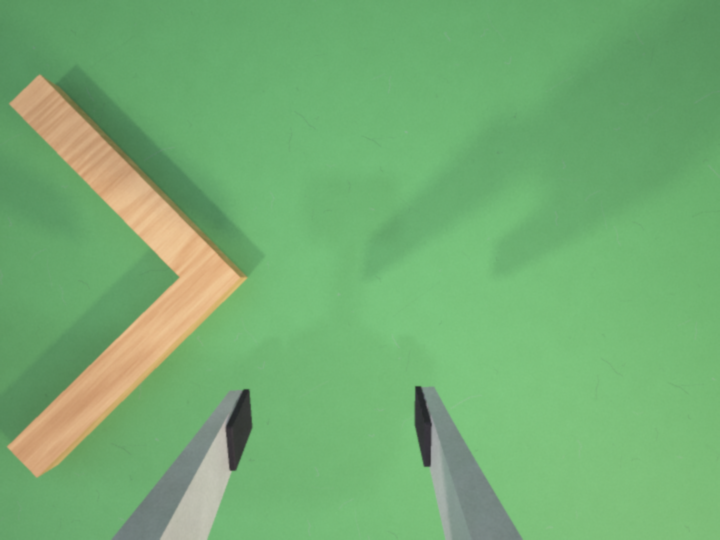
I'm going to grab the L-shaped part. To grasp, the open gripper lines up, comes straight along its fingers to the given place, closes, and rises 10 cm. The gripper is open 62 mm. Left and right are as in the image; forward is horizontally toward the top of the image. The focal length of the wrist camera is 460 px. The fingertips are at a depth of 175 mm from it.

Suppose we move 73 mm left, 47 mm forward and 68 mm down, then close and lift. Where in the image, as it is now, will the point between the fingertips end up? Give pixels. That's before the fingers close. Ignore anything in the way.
(201, 281)

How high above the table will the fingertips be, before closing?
10 mm

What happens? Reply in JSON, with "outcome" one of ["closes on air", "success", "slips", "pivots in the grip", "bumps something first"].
{"outcome": "success"}
